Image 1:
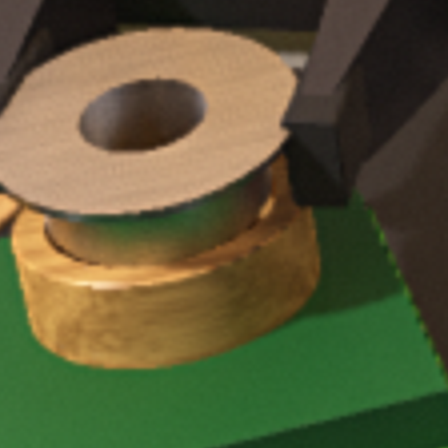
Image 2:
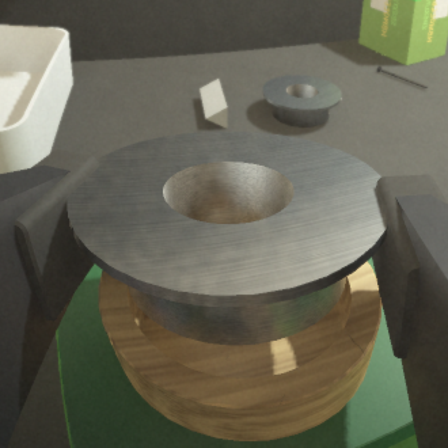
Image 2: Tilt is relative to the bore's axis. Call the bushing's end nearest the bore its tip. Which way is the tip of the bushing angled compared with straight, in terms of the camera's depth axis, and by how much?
Toward the camera, 10°
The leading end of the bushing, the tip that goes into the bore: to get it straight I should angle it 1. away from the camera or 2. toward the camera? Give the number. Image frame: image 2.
1
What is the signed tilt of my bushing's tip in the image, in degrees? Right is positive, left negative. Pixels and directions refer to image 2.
2°
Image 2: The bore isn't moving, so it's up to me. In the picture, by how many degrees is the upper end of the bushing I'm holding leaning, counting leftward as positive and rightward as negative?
2°
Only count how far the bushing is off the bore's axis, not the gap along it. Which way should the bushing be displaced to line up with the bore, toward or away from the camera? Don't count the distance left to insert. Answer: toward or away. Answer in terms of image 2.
toward
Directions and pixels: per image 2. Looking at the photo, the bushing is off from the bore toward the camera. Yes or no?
No
